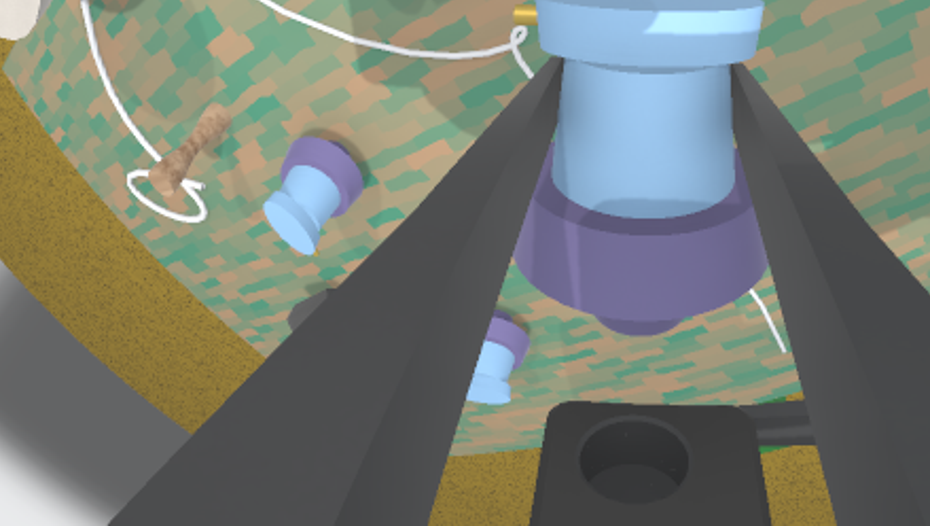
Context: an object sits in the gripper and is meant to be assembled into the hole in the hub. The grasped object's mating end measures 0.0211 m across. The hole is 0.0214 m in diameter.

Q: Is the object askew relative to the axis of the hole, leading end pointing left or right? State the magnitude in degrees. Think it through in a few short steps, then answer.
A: Leading end at (639, 306)
50 mm back along its center line: (646, 87)
If it were straight, that would be at (648, 90)
The difference has a component of 2.1 px left
At about 5.55 px/mm, that's 2.1 / 5.55 = 0.4 mm
Its tail end leans asin(0.4 / 50) = 0° that way
=> 0°
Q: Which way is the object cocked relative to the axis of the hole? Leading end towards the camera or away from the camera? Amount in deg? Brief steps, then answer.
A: If it were straight, the object would be seen about 50° from end-on
It's seen about 51° from end-on
Its tail end leans 51 - 50 = 1° away from the camera, so its leading end points towards the camera
=> Towards, 1°
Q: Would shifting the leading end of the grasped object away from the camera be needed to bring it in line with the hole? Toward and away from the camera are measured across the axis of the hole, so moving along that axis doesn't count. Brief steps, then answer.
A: Leading end at (639, 306), hole at (634, 457)
Gap along the axis ≈ 18.1 mm
Pushed straight in, it lands at (637, 363)
Its miss has a component of 93.2 px away from the camera
Scale that way ≈ 3.38 px/mm
Offset = 93.2 / 3.38 = 27.6 mm
=> No
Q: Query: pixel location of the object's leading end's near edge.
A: (638, 336)
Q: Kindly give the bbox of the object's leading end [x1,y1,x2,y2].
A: [592, 279, 686, 336]
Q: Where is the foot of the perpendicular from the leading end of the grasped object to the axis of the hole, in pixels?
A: (636, 401)
